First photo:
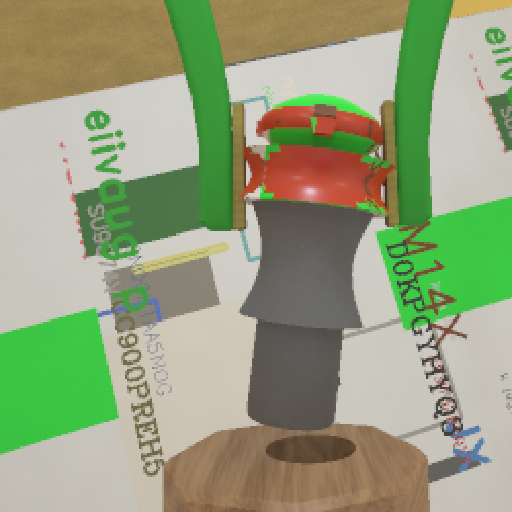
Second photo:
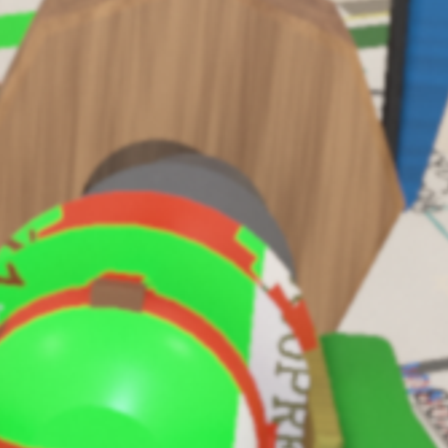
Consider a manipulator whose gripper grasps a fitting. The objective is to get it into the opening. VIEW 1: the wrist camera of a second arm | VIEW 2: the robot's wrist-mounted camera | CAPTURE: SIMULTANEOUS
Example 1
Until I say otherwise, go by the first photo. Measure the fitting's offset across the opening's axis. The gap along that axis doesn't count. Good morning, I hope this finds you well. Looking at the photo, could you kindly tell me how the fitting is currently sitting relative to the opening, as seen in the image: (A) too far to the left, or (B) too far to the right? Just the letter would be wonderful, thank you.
A
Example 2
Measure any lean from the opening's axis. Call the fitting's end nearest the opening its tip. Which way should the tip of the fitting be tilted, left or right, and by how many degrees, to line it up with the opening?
Right, 7.8 degrees
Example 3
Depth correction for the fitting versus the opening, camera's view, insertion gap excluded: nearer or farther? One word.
farther
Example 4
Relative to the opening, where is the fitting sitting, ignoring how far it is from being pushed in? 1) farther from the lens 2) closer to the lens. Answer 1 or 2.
2
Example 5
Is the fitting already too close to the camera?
Yes
